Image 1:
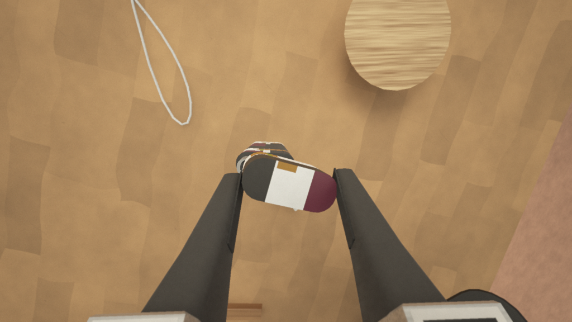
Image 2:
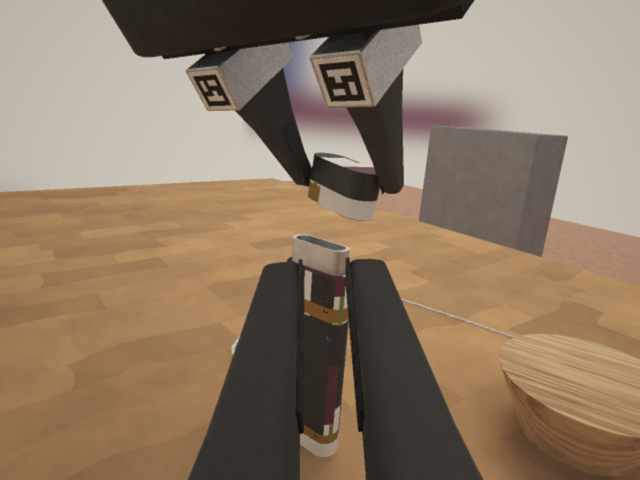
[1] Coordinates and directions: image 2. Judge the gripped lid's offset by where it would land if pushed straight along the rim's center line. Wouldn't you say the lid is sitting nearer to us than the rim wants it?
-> Yes
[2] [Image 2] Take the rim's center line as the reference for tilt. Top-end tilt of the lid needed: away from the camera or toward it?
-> The top end needs tilting 4° away from the camera.
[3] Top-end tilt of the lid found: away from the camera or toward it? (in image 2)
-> The top end is tilted 4° toward the camera.
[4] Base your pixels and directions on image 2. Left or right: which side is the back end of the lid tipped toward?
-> Right
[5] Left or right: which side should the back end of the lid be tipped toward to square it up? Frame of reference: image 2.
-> Left
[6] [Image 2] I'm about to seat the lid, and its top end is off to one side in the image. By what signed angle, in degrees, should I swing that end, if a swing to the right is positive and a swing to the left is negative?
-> -6°
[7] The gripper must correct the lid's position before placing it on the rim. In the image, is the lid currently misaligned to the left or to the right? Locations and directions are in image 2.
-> To the right
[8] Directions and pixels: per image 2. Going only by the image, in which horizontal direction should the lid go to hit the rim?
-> Leftward
